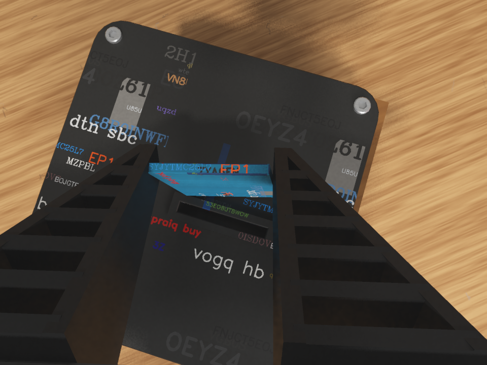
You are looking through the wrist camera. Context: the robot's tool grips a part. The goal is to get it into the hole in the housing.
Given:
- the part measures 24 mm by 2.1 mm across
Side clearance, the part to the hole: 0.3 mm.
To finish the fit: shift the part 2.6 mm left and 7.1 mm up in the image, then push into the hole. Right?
No. That move goes the wrong way. Swing the part's back end 5 degrees right and 3 degrees down in the image, pivoting on its leading end. Twist it 15 degrees clockwise, as seen from its back end. Shift the part 2.6 mm left and 7.1 mm down in the image. Then slide it straight in.
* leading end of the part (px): (231, 192)
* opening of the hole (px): (221, 219)
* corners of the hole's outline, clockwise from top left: (180, 201), (267, 228), (264, 238), (176, 211)
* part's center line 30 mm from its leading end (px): (209, 170)
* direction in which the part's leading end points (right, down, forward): [0.11, 0.17, 0.98]
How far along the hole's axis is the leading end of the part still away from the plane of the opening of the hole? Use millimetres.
Unclear when looking along the axis: roughly 0 to 5 mm. A look from the side would settle it.
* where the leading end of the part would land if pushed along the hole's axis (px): (231, 193)
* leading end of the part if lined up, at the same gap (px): (221, 219)
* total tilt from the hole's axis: 6 degrees
